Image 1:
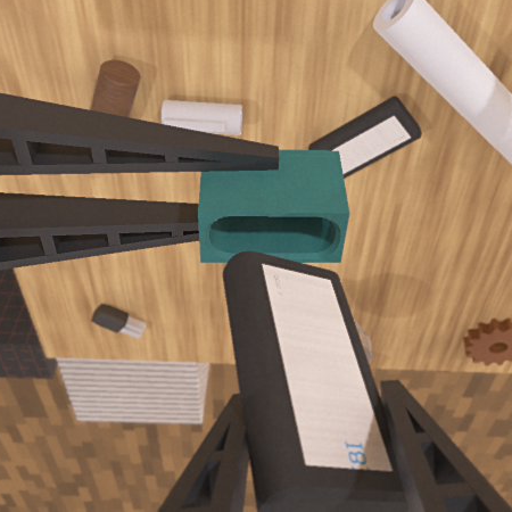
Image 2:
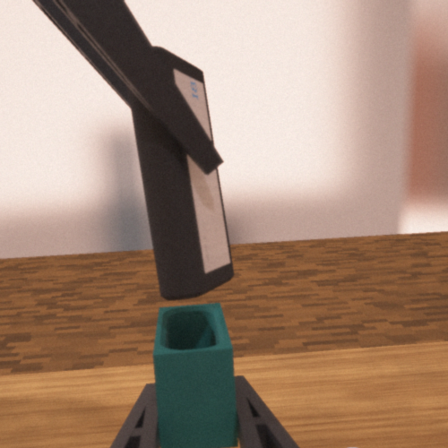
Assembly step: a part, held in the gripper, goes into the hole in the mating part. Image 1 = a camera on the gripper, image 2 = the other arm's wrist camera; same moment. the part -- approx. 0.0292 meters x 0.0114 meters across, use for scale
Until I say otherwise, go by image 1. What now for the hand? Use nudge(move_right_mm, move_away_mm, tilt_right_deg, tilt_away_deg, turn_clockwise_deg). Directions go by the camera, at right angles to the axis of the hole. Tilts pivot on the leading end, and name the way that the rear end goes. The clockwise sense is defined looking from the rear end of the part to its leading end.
nudge(-1.6, -3.2, -8, 4, -24)

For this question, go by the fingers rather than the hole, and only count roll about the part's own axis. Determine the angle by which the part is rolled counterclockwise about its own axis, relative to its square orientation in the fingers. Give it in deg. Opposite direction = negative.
-32

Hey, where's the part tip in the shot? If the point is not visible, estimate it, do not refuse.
[282, 274]

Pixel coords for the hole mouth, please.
[273, 238]

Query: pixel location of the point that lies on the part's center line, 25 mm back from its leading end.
[303, 359]

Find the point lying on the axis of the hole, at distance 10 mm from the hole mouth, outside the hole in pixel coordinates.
[274, 270]

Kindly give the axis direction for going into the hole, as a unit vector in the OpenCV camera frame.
[-0.10, -0.69, 0.72]

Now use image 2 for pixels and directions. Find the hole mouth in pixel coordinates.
[191, 325]

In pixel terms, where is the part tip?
[200, 289]

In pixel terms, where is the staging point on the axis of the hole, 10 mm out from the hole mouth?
[188, 287]

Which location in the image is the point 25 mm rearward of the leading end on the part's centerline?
[185, 192]

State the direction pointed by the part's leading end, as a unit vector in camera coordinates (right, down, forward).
[0.15, 0.99, 0.05]

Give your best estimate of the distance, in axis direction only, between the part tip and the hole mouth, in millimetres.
8.7

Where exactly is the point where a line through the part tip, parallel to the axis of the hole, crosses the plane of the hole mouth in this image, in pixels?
[202, 321]

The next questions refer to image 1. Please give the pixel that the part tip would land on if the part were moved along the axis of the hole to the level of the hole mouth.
[280, 247]
